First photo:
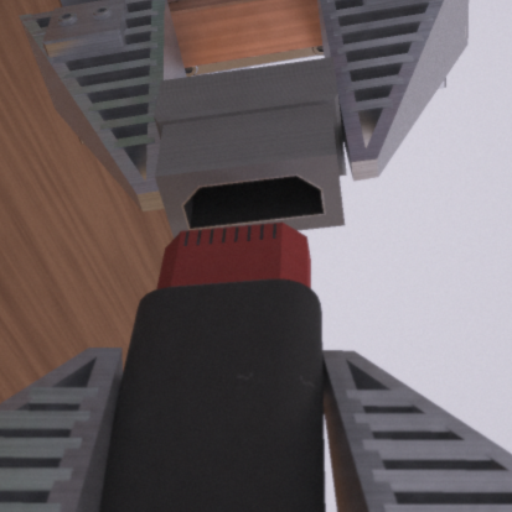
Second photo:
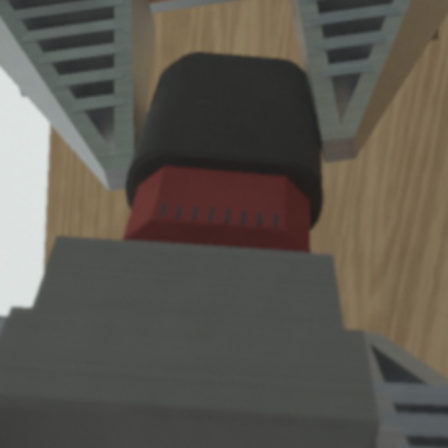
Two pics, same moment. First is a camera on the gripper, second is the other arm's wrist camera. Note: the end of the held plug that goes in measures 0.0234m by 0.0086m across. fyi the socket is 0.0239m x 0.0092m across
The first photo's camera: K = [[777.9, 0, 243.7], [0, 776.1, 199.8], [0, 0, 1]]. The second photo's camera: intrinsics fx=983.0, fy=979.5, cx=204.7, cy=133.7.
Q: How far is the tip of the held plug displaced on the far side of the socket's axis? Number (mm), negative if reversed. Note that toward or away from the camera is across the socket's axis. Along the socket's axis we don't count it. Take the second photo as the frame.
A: -0.3
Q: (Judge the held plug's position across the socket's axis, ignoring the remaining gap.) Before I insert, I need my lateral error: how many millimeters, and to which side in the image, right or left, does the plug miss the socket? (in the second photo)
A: 2.5 mm, right
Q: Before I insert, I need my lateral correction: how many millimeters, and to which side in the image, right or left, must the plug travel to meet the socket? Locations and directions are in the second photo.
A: 2.5 mm, left
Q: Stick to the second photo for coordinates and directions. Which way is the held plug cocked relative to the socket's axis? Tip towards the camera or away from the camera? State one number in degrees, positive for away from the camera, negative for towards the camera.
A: 1
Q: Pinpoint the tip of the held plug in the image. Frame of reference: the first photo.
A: (236, 245)
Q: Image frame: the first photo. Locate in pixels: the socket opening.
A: (252, 201)
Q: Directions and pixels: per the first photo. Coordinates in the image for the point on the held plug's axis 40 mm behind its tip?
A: (213, 466)
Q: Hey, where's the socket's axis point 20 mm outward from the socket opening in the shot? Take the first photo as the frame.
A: (250, 285)
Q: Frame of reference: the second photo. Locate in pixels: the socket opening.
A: (190, 304)
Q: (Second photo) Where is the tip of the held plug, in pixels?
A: (215, 254)
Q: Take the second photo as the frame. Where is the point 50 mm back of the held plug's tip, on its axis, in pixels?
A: (237, 95)
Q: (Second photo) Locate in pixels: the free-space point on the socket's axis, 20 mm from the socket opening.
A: (199, 218)
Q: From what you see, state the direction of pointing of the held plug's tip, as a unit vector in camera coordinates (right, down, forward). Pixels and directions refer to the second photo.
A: [-0.08, 0.43, -0.90]
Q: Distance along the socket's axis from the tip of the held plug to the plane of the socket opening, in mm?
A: 10.9 mm
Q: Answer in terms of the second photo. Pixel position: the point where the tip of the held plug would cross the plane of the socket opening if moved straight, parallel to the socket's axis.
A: (212, 304)
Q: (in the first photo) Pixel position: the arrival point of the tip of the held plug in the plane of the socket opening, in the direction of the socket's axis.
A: (237, 202)
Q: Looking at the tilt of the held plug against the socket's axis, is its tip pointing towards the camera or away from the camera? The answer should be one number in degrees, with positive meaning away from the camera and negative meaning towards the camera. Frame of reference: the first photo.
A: 1
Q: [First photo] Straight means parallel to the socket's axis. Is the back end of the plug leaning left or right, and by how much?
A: Left, 3°
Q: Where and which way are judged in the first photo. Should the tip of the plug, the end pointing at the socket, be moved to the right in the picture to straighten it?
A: No
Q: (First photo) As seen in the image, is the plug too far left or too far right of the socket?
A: Too far left
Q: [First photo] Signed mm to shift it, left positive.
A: -2.5 mm
